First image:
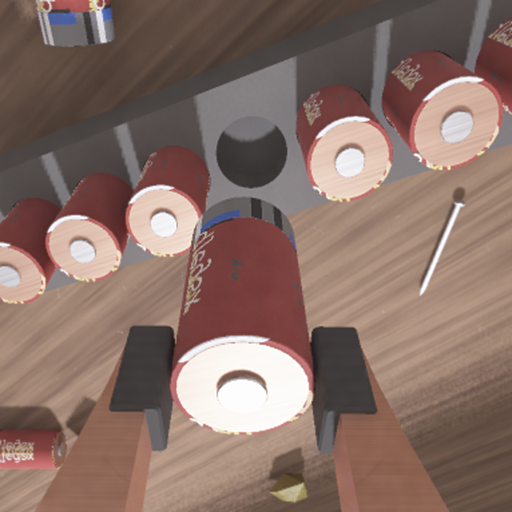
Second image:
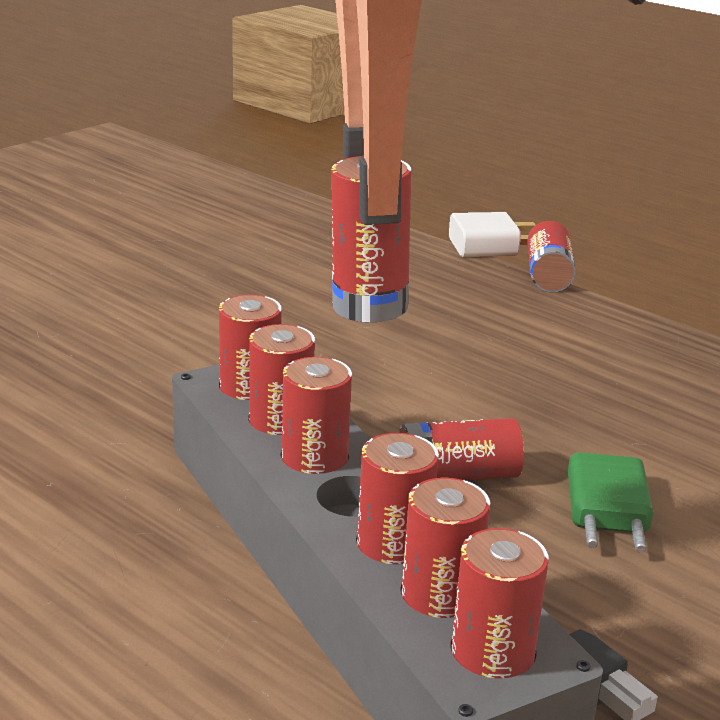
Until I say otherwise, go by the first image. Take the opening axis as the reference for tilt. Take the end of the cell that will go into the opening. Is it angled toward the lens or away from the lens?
Toward the lens
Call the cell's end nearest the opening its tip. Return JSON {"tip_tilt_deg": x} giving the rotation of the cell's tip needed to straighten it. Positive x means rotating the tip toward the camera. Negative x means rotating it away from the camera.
{"tip_tilt_deg": -2}
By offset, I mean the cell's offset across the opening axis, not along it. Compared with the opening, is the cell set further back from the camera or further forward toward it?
Further forward
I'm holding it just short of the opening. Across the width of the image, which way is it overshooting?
To the left.
